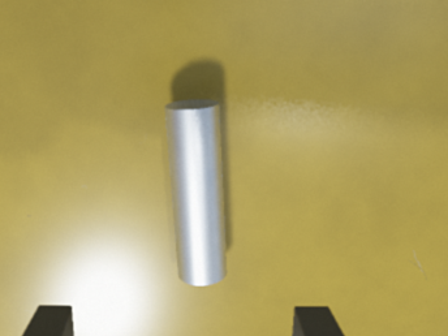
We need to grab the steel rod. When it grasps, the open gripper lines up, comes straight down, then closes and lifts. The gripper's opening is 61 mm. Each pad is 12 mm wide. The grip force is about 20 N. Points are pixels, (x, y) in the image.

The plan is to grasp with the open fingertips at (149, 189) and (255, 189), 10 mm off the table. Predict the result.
It's held firmly, and lifts cleanly.
